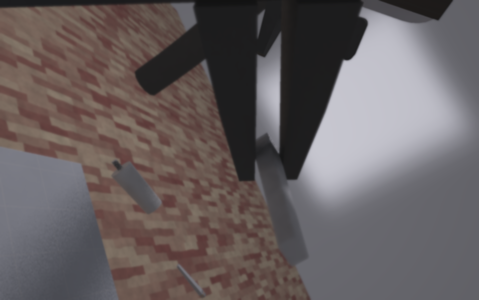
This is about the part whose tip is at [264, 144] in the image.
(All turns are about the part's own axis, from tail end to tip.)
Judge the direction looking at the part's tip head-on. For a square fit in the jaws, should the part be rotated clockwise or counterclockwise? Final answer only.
Counterclockwise
